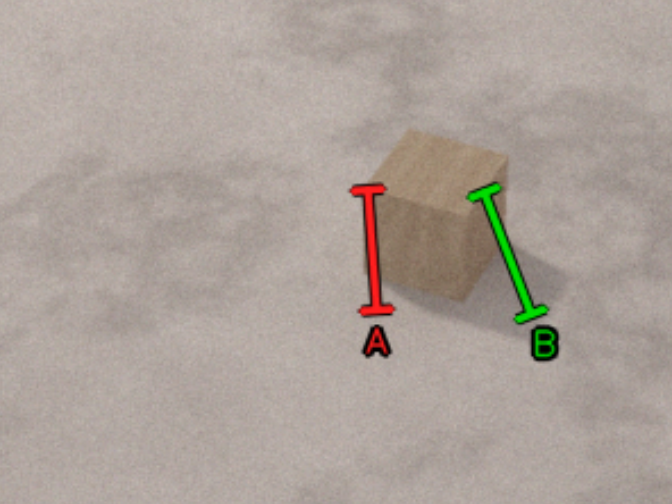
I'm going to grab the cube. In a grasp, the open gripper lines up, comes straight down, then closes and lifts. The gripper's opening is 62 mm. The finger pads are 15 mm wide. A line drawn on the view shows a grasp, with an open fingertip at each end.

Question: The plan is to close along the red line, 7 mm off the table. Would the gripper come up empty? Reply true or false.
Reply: true
